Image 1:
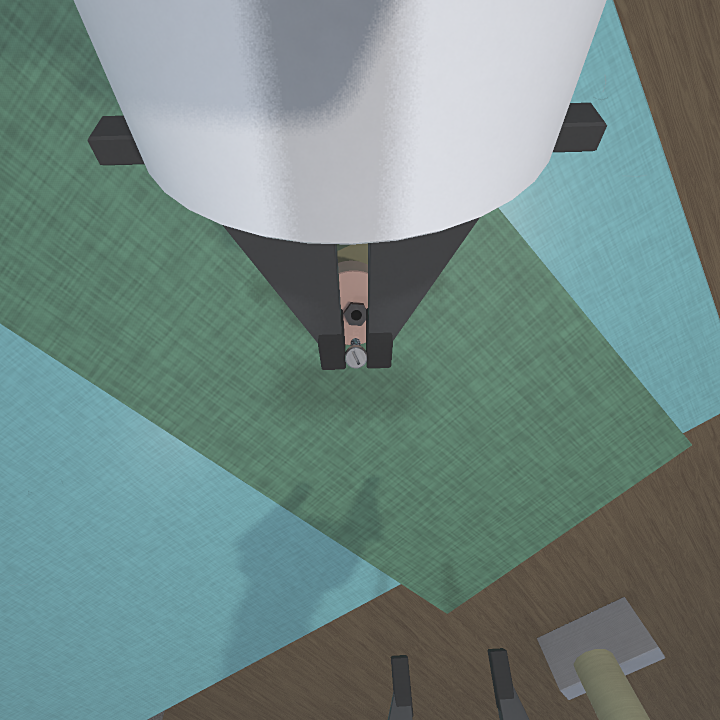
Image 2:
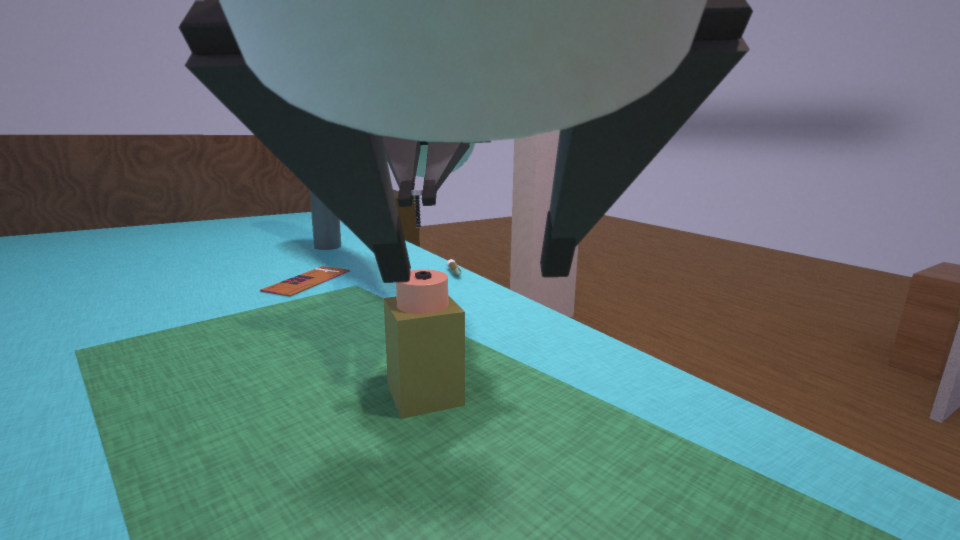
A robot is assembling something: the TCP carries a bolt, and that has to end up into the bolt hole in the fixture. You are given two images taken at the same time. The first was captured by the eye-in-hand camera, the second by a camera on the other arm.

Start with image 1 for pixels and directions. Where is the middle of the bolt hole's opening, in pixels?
(356, 315)
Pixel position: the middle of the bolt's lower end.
(355, 342)
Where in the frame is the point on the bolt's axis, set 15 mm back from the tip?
(355, 351)
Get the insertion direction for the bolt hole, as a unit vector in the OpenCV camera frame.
[-0.07, -0.42, 0.90]
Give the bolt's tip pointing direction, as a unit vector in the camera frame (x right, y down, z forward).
[-0.02, -0.24, 0.97]
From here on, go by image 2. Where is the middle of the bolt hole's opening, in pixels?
(423, 273)
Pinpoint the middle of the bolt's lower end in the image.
(418, 228)
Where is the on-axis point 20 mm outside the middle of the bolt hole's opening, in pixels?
(422, 245)
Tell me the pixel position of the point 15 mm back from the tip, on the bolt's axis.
(417, 205)
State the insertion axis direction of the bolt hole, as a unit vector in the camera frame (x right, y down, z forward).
[-0.01, 0.96, 0.28]
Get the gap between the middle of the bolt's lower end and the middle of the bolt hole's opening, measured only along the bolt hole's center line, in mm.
32
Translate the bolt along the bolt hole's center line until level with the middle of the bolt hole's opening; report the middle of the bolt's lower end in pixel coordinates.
(419, 273)
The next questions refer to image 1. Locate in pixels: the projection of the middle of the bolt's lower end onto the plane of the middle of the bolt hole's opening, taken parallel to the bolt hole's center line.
(351, 316)
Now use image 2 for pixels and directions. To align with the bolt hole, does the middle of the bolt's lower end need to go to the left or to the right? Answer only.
right
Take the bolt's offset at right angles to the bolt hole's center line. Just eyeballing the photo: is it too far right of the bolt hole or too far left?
It's too far left.
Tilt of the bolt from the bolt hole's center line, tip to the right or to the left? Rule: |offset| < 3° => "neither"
neither
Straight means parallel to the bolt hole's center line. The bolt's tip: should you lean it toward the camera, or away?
away
